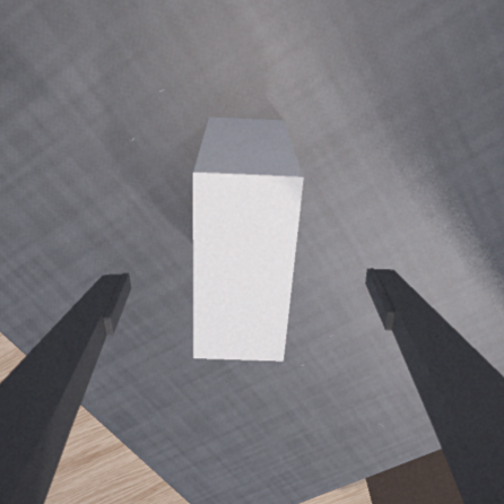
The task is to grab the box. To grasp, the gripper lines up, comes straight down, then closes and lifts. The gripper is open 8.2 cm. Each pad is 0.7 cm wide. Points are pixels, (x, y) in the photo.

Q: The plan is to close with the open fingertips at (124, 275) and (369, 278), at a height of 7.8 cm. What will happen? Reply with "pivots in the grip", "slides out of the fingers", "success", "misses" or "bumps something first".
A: misses
